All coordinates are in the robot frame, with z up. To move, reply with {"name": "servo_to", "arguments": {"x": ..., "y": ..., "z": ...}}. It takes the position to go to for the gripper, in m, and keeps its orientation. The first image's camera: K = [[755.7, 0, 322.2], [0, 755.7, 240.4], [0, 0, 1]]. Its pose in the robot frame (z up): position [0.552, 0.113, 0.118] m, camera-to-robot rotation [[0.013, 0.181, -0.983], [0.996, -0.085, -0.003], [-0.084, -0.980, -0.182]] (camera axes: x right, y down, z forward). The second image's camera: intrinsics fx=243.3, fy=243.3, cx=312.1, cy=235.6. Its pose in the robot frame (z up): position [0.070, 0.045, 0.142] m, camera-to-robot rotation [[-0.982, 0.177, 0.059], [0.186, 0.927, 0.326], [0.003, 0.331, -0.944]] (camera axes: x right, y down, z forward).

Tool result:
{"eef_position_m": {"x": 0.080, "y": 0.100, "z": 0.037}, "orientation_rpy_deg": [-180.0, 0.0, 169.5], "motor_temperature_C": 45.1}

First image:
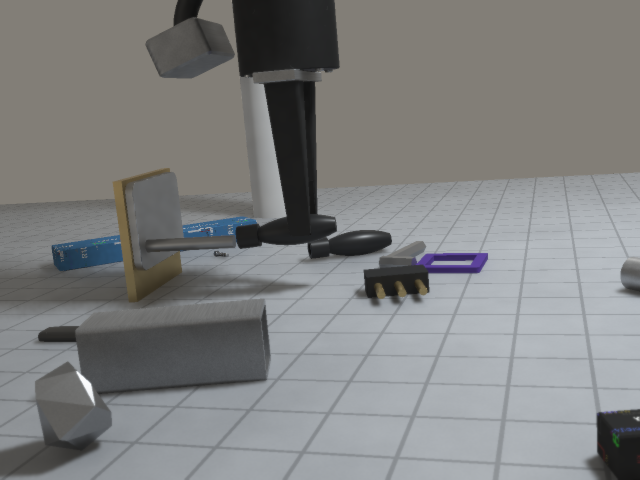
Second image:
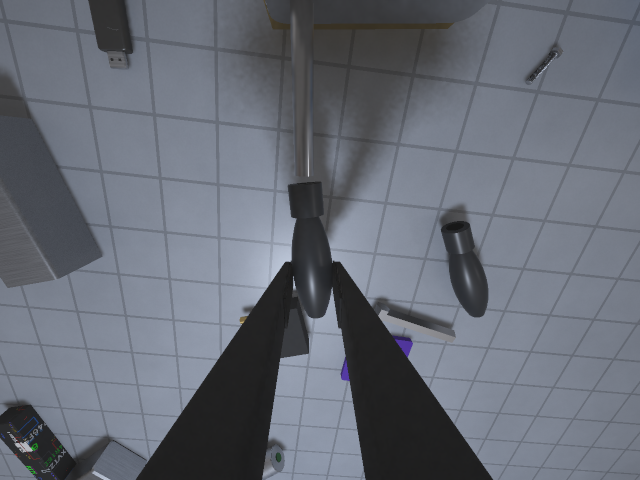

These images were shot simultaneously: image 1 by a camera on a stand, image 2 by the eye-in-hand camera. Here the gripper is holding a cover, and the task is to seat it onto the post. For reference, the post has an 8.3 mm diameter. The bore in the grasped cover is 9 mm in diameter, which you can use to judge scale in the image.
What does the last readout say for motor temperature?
45.1 C

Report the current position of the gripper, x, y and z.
{"x": 0.080, "y": 0.100, "z": 0.037}
